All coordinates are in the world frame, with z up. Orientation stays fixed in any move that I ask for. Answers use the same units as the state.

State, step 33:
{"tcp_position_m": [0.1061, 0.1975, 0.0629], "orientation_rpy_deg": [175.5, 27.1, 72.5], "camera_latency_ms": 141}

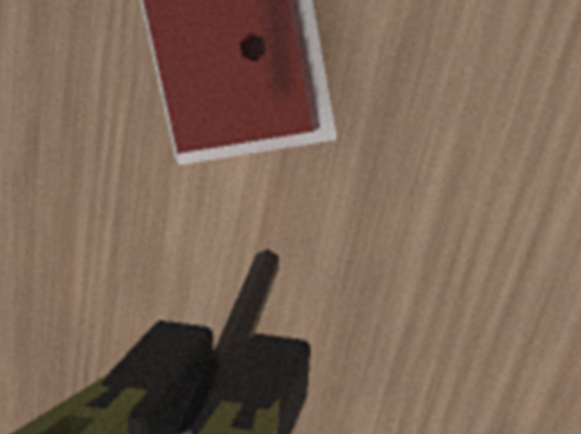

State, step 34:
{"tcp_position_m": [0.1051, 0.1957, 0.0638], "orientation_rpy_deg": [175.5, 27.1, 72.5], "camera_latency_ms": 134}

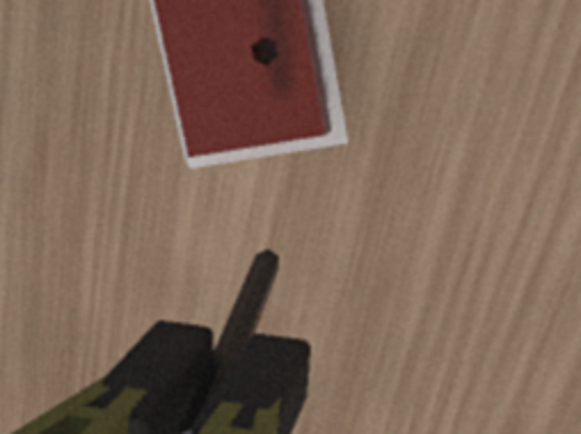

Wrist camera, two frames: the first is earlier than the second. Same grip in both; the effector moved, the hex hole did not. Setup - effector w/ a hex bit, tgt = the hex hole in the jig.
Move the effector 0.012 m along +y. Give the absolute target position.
[0.1051, 0.2077, 0.0638]
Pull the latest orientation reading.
[175.5, 27.1, 72.5]
